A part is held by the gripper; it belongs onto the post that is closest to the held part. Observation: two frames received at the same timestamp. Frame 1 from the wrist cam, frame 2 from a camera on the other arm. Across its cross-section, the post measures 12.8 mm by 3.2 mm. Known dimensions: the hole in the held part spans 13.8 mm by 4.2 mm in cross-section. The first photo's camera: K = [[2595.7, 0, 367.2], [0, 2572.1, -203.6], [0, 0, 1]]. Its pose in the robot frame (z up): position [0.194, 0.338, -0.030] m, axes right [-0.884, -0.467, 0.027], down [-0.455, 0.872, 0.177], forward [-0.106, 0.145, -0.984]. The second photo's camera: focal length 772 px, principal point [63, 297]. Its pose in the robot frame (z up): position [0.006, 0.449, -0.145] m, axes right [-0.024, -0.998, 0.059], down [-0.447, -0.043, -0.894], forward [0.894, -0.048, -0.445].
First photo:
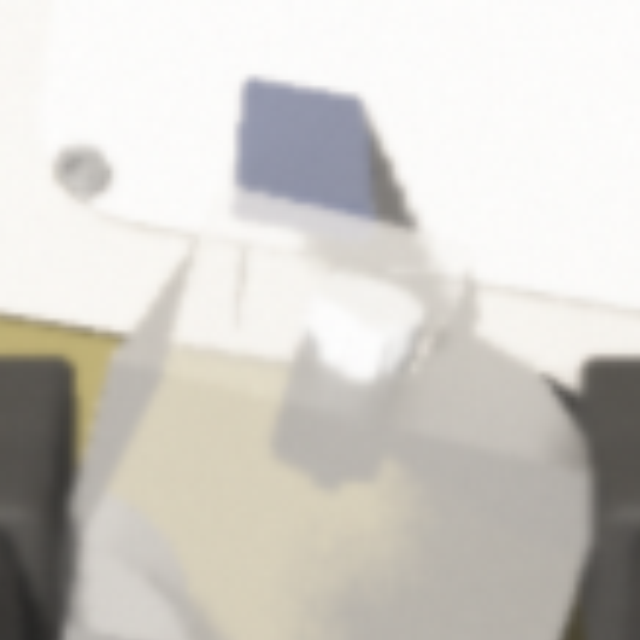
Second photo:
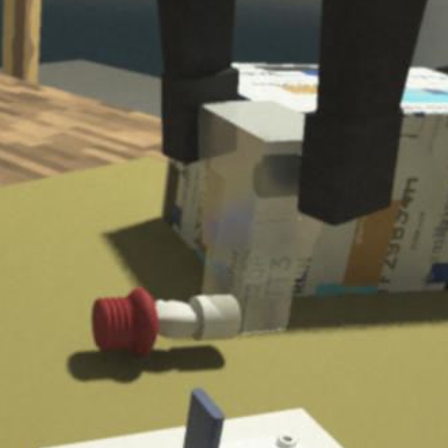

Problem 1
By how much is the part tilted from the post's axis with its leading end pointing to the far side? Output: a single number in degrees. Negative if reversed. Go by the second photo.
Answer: 1
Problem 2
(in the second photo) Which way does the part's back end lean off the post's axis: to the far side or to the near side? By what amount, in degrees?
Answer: Near side, 1°
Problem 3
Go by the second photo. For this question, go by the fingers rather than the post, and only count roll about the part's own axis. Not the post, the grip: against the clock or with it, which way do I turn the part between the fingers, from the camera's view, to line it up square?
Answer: against
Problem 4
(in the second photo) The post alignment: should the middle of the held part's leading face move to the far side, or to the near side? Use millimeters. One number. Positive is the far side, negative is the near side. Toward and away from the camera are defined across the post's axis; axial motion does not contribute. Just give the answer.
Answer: -1.3
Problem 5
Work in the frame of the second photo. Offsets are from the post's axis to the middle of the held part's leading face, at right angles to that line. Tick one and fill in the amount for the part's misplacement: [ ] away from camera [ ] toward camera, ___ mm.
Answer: Away from camera, 1.3 mm
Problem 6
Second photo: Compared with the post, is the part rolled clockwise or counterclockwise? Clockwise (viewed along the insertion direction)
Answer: Clockwise
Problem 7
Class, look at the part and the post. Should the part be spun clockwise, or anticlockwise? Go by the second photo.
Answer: anticlockwise
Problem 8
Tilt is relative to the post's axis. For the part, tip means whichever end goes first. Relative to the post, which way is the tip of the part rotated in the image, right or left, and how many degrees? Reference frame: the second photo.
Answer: Right, 2 degrees
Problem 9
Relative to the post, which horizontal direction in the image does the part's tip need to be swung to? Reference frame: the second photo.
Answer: Left
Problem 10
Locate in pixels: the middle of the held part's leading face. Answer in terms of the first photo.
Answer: [327, 276]
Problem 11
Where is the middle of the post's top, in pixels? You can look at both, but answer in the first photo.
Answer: [302, 215]
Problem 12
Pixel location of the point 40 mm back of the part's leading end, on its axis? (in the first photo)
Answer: [324, 526]
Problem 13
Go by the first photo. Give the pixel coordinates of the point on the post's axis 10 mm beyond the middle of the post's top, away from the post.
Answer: [303, 255]
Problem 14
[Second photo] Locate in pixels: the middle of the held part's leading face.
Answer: [242, 310]
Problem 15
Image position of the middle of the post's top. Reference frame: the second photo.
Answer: [208, 402]
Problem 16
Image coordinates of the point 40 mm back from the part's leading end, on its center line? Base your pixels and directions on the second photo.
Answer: [267, 133]
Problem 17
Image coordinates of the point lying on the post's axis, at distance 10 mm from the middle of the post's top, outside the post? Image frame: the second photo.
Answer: [214, 366]
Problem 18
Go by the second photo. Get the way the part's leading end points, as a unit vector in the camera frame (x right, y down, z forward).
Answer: [-0.02, 0.89, 0.45]
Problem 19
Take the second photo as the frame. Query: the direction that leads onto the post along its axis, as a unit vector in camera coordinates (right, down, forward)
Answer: [-0.06, 0.89, 0.44]
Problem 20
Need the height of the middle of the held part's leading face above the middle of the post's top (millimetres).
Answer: 24.8 mm
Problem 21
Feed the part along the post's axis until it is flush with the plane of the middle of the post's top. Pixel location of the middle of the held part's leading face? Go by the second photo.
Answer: [225, 403]
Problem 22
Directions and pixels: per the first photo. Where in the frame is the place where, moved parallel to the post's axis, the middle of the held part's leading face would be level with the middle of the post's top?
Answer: [324, 174]
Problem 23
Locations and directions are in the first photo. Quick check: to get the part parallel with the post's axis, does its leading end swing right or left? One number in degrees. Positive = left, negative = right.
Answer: 1
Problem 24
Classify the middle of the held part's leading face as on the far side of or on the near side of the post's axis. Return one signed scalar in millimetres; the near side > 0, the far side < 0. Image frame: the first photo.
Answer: 3.7
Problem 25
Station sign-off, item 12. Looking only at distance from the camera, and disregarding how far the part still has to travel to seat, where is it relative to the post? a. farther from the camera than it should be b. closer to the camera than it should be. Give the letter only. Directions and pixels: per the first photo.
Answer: b
